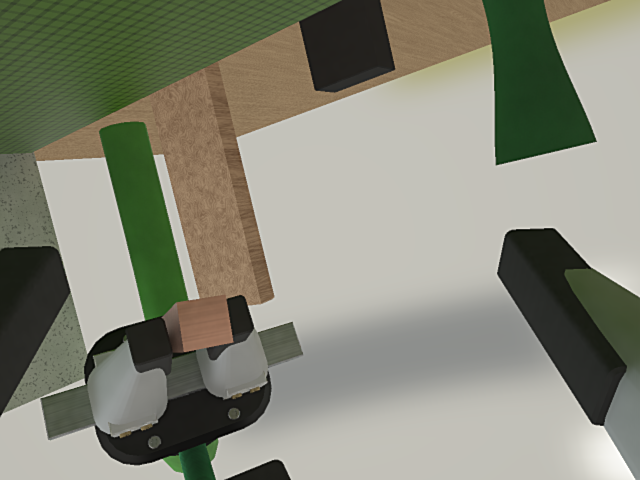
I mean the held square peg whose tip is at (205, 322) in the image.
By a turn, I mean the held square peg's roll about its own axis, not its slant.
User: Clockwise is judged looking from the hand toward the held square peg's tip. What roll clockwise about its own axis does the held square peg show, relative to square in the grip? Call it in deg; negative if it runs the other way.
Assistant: -5.9
